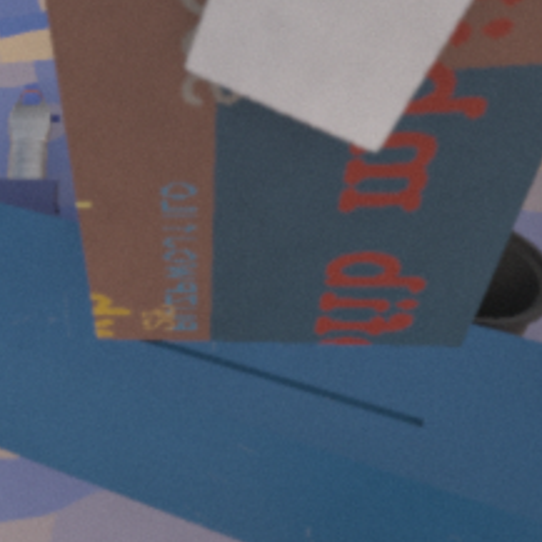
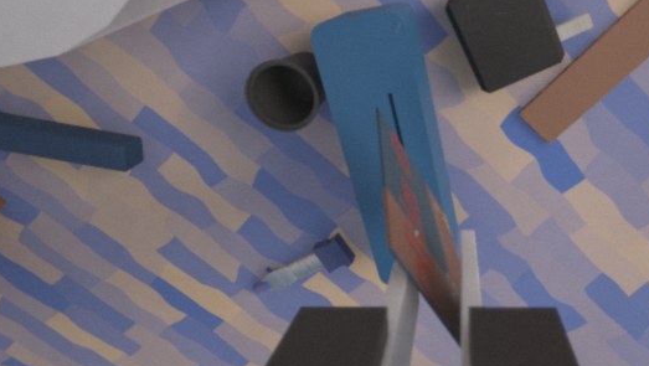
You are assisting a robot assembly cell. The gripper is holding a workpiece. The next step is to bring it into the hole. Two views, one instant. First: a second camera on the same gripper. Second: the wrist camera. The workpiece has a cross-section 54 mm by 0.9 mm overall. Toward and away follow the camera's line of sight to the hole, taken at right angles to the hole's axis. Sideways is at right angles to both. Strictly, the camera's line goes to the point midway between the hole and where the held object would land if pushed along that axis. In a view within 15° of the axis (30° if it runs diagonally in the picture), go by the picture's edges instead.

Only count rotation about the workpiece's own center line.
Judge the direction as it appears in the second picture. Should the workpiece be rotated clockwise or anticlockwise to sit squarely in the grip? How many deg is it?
26° clockwise
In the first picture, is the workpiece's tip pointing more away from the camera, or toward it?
away
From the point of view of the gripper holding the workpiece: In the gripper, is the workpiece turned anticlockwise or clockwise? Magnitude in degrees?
26° anticlockwise
